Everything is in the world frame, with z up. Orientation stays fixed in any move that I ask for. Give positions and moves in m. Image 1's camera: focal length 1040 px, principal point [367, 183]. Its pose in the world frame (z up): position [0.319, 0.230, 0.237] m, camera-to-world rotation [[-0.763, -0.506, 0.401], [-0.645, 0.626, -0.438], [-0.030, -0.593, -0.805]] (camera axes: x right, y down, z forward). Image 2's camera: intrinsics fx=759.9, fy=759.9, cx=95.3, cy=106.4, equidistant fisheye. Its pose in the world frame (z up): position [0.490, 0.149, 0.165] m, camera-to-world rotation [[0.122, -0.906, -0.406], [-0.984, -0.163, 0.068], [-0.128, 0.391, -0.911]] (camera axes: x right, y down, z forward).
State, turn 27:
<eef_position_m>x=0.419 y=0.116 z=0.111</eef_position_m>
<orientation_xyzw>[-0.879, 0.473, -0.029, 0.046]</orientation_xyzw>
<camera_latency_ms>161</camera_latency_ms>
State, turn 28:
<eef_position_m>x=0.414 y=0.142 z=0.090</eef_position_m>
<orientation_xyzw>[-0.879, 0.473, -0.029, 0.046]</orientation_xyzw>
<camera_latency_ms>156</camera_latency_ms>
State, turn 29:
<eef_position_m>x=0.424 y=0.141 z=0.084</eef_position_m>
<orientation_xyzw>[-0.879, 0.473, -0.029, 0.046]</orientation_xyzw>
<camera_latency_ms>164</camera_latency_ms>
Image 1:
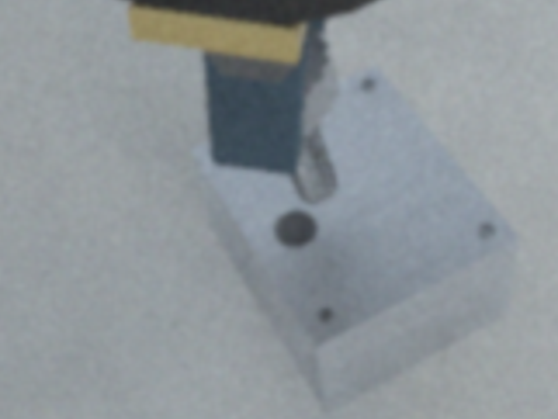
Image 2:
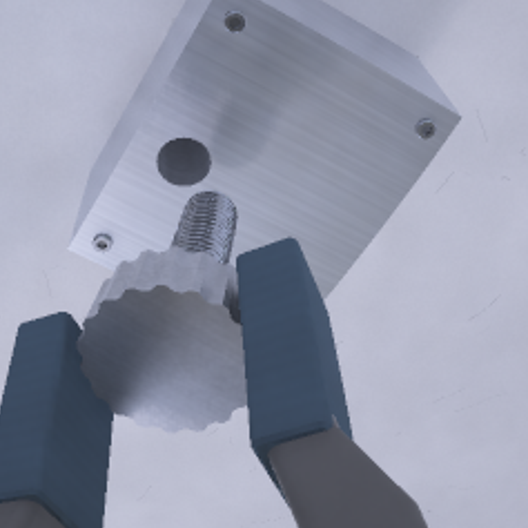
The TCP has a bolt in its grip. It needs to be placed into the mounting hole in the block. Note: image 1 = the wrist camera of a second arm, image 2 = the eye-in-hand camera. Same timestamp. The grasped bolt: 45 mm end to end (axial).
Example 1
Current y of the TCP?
0.141
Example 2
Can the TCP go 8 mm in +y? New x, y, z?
x=0.424 y=0.149 z=0.084
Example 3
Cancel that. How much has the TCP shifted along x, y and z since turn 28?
x=0.010 y=-0.001 z=-0.006
